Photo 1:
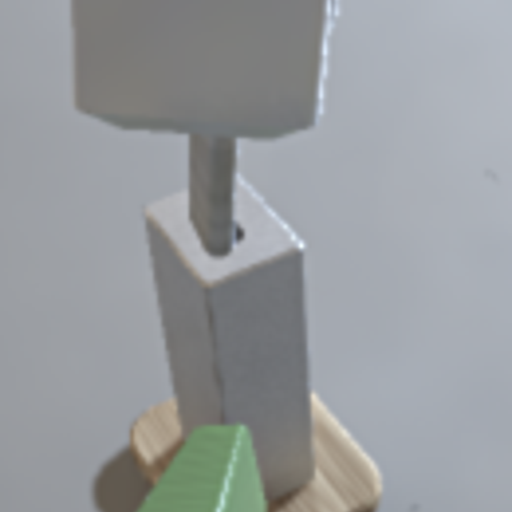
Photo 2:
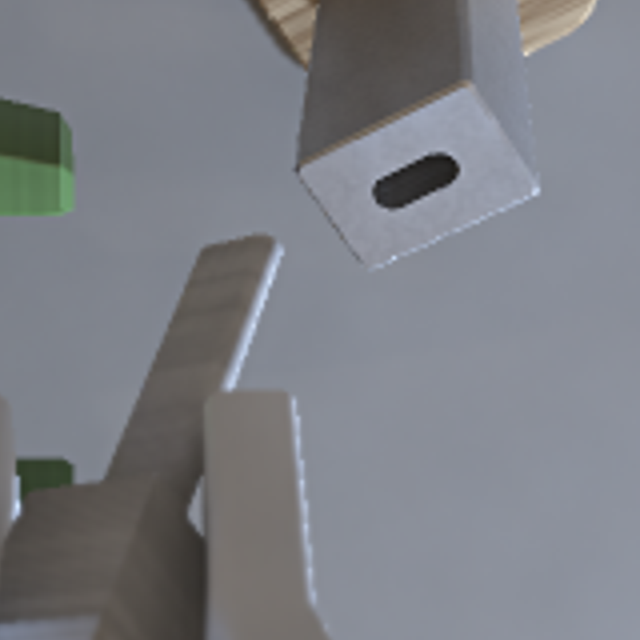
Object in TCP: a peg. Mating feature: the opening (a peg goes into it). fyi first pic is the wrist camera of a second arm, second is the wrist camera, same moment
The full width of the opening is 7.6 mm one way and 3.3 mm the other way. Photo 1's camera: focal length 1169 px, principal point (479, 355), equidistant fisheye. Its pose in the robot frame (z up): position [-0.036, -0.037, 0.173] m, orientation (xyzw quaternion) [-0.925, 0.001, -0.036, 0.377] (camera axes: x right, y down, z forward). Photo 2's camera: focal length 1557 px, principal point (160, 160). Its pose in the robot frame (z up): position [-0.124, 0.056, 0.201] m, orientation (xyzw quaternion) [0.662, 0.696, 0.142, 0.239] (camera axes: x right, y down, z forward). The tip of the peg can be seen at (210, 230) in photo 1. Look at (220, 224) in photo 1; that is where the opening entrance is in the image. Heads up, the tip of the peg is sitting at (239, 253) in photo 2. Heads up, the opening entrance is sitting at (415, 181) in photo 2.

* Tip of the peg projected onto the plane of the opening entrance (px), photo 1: (219, 307)
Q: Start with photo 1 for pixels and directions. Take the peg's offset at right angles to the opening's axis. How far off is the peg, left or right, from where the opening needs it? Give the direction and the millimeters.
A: 1.1 mm left
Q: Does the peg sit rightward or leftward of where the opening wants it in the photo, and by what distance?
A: Leftward, 1.1 mm
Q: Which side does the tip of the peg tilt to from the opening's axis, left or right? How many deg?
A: Left, 5°
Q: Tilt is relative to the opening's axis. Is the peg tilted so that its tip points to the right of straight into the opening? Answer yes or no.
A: no
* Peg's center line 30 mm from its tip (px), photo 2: (121, 554)
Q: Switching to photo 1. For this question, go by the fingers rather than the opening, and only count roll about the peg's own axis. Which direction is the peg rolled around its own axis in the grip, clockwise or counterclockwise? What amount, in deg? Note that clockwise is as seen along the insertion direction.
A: Counterclockwise, 29°
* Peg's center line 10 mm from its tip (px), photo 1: (212, 157)
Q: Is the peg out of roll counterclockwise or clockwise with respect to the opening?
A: Clockwise
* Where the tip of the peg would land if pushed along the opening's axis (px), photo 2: (252, 184)
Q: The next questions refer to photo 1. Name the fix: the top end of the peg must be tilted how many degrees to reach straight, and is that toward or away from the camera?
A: 10 degrees away from the camera
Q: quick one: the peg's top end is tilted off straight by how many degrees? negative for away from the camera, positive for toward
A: +10°
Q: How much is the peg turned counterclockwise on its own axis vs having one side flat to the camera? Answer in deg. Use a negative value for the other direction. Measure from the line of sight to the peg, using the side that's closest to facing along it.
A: 21
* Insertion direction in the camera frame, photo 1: [-0.07, 0.70, 0.71]
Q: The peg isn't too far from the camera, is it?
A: No, it isn't.
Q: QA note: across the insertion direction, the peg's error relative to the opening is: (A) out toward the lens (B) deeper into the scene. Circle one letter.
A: A
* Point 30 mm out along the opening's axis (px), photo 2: (412, 421)
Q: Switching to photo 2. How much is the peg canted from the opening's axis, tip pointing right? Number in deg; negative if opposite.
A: 8
